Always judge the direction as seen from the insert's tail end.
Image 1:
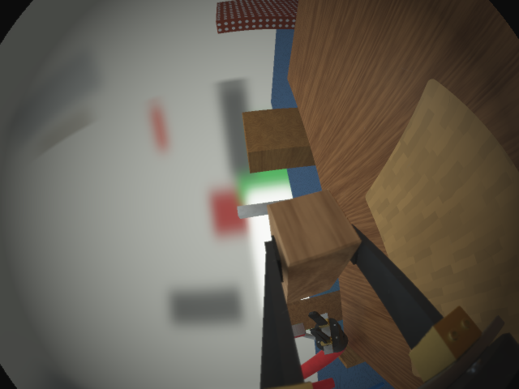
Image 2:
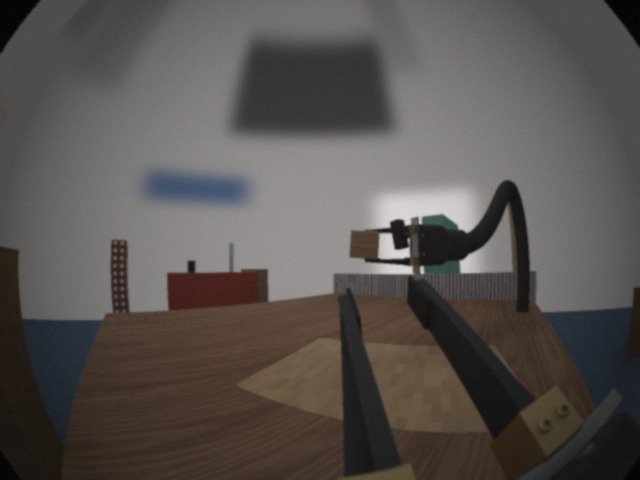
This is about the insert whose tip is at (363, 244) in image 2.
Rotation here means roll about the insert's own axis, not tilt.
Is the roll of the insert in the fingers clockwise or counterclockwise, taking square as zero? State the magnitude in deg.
Counterclockwise, 6°
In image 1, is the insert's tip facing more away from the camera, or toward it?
Away
